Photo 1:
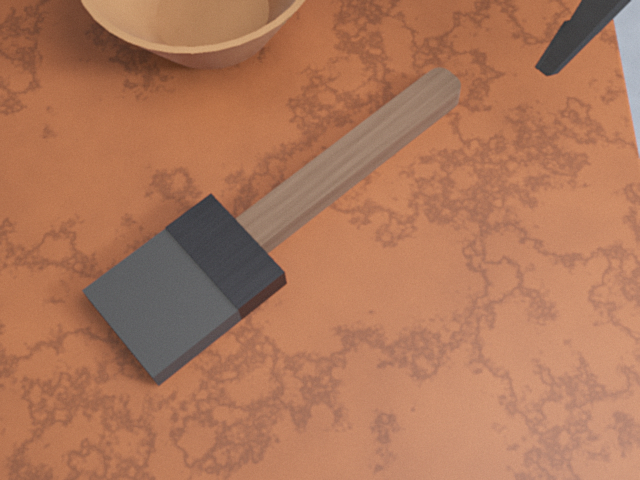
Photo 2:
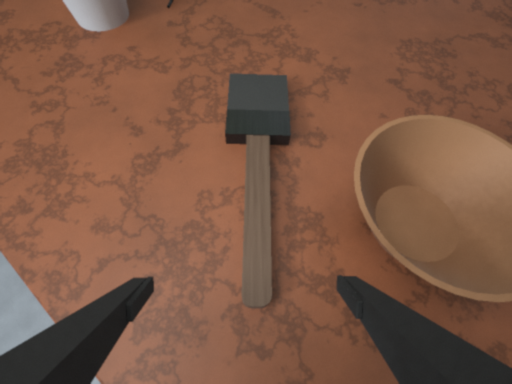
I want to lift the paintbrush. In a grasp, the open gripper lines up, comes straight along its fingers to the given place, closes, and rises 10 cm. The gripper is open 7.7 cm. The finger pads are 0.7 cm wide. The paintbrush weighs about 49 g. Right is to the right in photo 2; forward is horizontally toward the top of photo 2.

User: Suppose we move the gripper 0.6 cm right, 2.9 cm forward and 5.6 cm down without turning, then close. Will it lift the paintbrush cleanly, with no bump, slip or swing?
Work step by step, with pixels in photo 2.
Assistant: Open fingertips: (196, 253) and (315, 252)
Their height above the table: 0.8 cm
Way in: clear.
The fingers overlap it by 0.7 cm from their tips.
Width at the pads: 1.7 cm
Once gripped, the pads press on it head-on.
Weight: about 49 g
Center of mass: (257, 143)
The pads can hold that.
Answer: Yes
